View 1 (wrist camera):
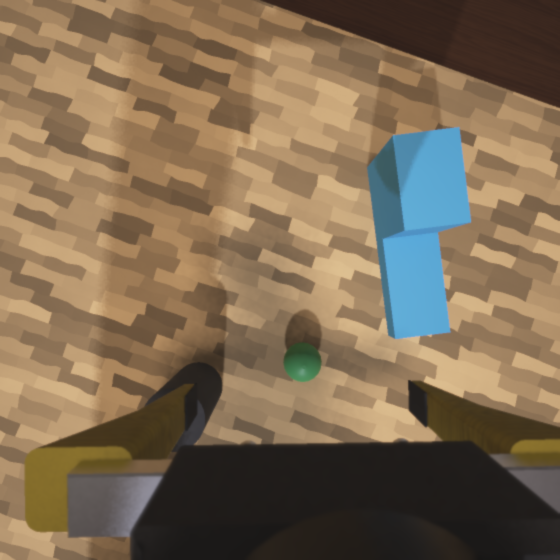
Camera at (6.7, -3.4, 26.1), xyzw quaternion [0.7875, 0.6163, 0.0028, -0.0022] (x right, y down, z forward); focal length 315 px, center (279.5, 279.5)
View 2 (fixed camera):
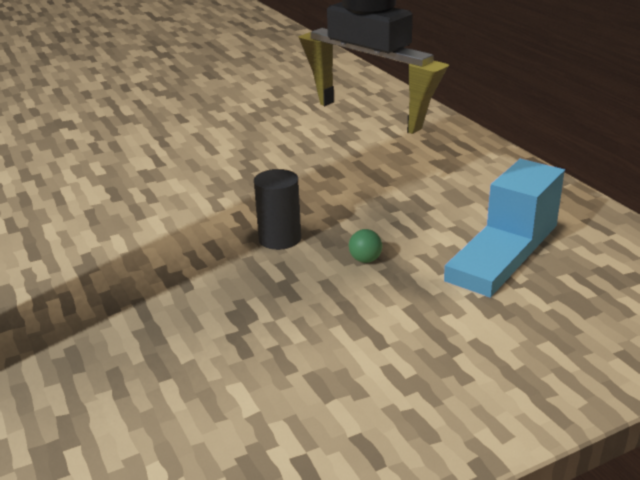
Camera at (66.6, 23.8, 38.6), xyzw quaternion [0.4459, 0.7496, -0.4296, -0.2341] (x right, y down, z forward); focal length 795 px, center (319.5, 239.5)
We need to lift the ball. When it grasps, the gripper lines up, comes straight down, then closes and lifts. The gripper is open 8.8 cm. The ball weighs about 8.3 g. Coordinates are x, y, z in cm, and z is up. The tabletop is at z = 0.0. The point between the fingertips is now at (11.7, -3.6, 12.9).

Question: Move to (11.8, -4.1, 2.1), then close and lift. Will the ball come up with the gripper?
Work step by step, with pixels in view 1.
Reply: Open fingertips: (226, 347) and (342, 345)
Their height above the table: 2.1 cm
Way in: clear.
The fingers overlap it by 0.6 cm from their tips.
They only catch its edge, so the first finger pushes it aside.
Answer: No

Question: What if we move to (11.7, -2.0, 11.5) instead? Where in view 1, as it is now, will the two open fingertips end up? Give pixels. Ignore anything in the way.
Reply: (238, 378) and (428, 375)

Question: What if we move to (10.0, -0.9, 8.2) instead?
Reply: (256, 325) and (411, 323)
